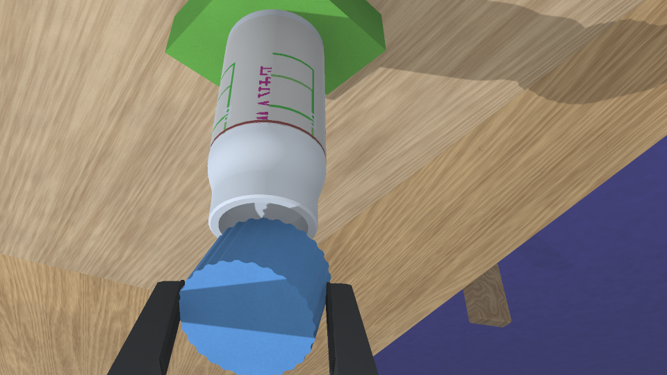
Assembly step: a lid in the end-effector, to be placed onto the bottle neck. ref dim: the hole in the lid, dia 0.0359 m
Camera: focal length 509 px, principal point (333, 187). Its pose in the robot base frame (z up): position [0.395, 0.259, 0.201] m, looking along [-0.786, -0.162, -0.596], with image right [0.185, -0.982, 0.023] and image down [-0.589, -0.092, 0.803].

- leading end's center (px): (269, 272)
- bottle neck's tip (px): (263, 228)
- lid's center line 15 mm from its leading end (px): (256, 300)
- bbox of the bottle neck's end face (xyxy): [210, 198, 315, 253]
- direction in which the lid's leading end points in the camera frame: [0.16, -0.40, 0.90]
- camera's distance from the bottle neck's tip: 16.5 cm
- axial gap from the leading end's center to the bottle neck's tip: 10.7 mm
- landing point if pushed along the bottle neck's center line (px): (271, 244)
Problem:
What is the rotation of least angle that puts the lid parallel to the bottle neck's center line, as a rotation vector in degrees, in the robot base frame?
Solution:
[16, -27, 0]
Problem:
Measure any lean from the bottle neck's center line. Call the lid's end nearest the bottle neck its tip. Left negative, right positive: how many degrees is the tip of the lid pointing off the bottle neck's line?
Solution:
14°
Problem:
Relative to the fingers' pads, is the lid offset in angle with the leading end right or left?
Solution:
right
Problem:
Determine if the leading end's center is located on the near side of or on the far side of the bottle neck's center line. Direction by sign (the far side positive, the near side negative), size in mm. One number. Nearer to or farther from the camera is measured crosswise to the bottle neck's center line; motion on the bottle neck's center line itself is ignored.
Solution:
10.2
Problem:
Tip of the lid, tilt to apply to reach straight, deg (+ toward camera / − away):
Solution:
28°
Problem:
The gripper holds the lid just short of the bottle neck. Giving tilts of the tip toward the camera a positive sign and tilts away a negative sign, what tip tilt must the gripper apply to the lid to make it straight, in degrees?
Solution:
+28°
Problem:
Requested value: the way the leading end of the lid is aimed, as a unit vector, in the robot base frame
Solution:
[-0.45, -0.27, -0.85]
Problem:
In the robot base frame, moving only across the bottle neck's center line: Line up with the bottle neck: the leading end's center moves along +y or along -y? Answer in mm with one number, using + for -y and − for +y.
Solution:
-3.4
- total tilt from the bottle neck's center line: 31 degrees
